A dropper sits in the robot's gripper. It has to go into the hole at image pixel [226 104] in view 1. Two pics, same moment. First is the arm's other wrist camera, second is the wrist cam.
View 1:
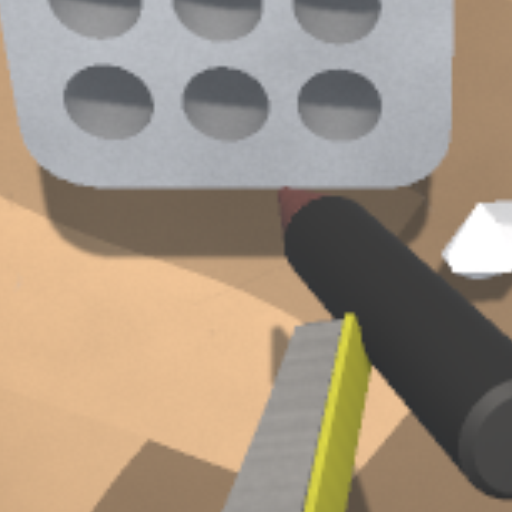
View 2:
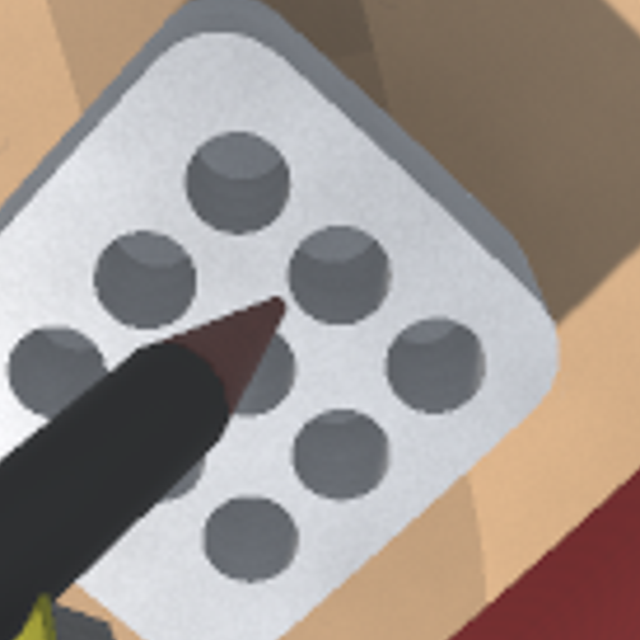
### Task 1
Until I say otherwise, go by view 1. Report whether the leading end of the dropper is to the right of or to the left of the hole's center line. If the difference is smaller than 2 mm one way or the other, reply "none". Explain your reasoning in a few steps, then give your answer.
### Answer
Leading end at [285, 194], hole at [226, 104]
Gap along the axis ≈ 26.0 mm
Pushed straight in, it lands at [291, 101]
Its miss has a component of 64.9 px to the right
Scale that way ≈ 7.1 px/mm
Offset = 64.9 / 7.1 = 9.1 mm
Answer: Right

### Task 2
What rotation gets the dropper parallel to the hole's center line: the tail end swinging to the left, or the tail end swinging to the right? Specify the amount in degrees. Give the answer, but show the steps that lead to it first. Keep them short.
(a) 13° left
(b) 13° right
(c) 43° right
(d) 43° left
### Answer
Leading end at [285, 194]
50 mm back along its center line: [393, 305]
If it were straight, that would be at [269, 441]
The difference has a component of 105.8 px to the right
At about 9.65 px/mm, that's 105.8 / 9.65 = 11.0 mm
Its tail end leans asin(11.0 / 50) = 13° that way, so its leading end points to the left
Answer: a

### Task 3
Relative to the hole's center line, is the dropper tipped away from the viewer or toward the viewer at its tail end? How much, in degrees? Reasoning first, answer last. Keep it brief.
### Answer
Leading end at [285, 194]
50 mm back along its center line: [393, 305]
If it were straight, that would be at [269, 441]
The difference has a component of 121.7 px toward the viewer
At about 7.34 px/mm, that's 121.7 / 7.34 = 16.6 mm
Its tail end leans asin(16.6 / 50) = 19° that way, so its leading end points away from the viewer
Answer: 19° toward

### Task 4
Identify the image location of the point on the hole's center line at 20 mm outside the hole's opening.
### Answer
[216, 175]

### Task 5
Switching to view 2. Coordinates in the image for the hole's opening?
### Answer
[339, 276]

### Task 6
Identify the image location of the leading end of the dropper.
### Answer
[277, 306]

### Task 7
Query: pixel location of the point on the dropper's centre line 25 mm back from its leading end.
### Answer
[167, 405]

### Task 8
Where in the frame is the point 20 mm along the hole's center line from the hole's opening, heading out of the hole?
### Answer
[346, 339]

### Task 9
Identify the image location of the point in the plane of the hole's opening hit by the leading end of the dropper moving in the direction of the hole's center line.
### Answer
[277, 227]
